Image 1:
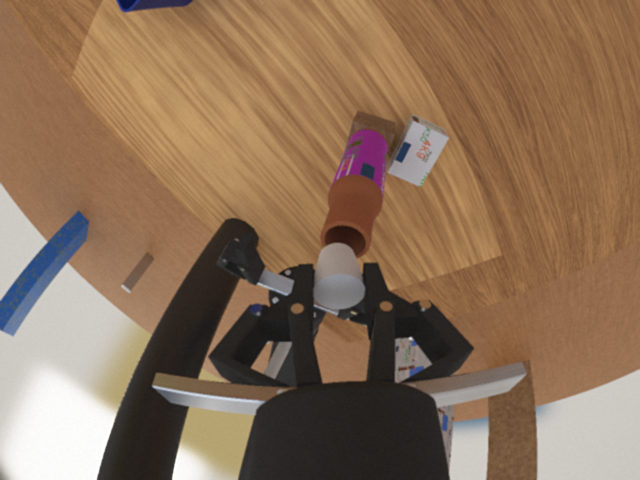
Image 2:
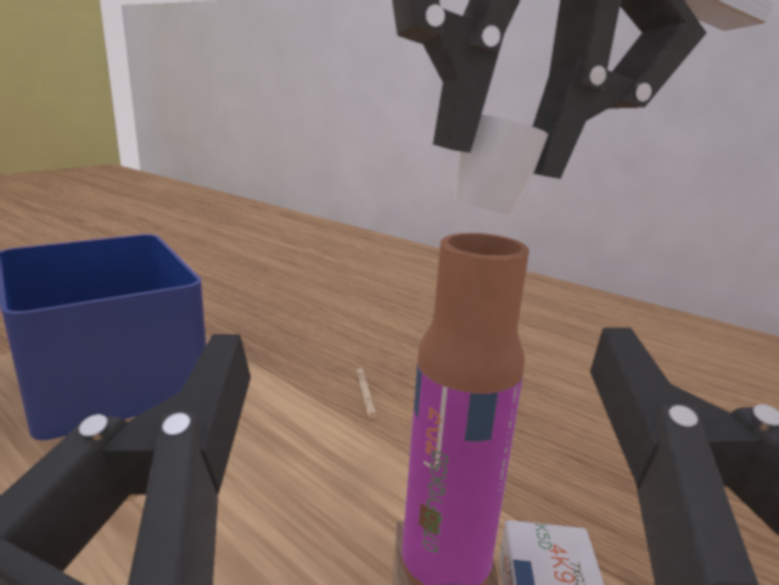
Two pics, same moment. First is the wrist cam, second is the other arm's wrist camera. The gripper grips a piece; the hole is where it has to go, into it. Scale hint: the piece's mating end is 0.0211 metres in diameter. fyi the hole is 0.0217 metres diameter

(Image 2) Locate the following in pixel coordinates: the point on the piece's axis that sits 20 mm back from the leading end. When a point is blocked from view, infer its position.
(504, 137)

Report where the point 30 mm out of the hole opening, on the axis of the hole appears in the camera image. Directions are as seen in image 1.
(333, 287)

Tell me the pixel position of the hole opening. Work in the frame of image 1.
(344, 241)

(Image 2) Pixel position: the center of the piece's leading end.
(482, 207)

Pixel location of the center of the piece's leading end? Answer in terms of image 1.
(336, 256)

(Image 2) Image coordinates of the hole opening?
(484, 244)

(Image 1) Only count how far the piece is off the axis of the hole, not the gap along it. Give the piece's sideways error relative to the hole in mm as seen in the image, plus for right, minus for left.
-2.0 mm

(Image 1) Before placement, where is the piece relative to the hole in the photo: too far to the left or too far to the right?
It's too far to the left.

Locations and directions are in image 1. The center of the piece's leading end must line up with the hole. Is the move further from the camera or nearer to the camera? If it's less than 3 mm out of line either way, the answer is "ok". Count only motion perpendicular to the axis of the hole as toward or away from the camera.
ok

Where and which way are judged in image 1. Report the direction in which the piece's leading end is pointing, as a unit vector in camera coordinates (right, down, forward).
[0.00, -0.62, 0.79]

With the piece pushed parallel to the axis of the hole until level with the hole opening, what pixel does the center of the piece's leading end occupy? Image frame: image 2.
(478, 244)

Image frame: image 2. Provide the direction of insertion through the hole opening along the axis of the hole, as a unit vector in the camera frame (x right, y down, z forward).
[-0.05, 0.93, 0.37]

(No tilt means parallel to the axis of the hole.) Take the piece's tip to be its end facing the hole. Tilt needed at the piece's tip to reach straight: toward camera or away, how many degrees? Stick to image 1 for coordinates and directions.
Toward, 7°

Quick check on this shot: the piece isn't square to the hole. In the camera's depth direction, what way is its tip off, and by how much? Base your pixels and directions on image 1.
Away from the camera, 7°

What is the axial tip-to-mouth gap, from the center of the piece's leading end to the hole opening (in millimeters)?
11.1 mm

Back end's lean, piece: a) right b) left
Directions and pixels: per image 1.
a

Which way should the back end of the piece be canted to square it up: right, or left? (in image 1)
It should be canted left.

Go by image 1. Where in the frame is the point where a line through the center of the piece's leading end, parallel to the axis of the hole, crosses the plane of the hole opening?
(340, 241)

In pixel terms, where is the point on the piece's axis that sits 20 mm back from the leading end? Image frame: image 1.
(338, 286)

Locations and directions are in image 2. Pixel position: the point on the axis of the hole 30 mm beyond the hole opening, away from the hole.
(497, 139)

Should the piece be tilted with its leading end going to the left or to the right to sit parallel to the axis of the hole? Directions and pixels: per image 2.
right

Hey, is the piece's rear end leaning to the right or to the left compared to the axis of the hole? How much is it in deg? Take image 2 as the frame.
right, 10 deg
